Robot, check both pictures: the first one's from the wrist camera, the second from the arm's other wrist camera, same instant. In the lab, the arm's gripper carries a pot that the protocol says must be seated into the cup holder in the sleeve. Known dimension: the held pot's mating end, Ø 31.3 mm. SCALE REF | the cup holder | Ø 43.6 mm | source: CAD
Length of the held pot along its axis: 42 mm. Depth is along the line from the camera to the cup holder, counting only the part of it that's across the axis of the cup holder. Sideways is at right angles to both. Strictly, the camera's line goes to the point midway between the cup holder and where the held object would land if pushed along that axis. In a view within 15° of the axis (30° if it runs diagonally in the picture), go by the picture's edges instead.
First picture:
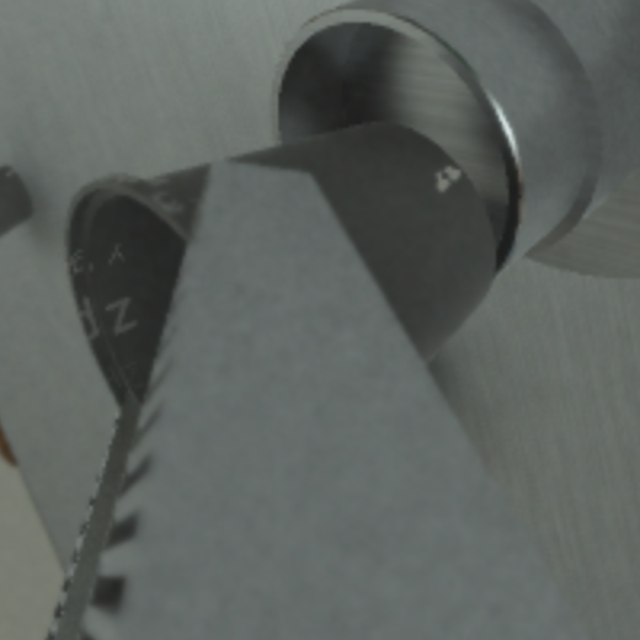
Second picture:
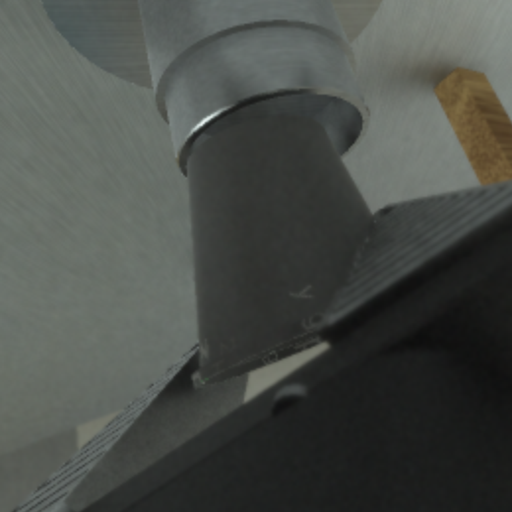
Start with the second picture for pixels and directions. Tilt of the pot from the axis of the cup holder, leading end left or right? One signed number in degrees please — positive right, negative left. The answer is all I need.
-1
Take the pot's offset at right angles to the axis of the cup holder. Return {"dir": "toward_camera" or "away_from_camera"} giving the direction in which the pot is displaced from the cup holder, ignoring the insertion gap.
{"dir": "toward_camera"}
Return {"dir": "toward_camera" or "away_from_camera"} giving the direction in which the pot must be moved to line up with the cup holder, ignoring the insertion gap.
{"dir": "away_from_camera"}
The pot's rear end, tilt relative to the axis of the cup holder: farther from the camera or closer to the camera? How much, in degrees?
farther, 3 degrees
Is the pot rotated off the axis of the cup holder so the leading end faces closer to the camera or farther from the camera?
closer
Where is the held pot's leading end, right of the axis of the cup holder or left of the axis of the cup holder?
left
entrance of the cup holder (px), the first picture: x=378, y=161
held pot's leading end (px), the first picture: x=402, y=223
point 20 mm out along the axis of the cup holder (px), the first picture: x=286, y=217
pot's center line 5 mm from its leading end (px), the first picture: x=379, y=237
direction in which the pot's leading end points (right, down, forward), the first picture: [0.75, -0.34, 0.56]
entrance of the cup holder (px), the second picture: x=280, y=147
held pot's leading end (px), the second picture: x=259, y=152
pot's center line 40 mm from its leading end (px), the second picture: x=313, y=328
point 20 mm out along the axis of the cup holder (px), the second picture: x=302, y=219
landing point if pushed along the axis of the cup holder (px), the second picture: x=255, y=136
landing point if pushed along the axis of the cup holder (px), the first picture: x=420, y=210
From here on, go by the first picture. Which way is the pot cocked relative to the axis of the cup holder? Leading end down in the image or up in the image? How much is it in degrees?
down, 3 degrees
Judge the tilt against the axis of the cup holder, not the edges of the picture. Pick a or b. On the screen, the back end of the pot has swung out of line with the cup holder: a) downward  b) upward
b
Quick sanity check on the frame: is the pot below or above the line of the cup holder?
Below
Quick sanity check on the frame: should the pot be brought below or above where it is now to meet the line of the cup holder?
Above
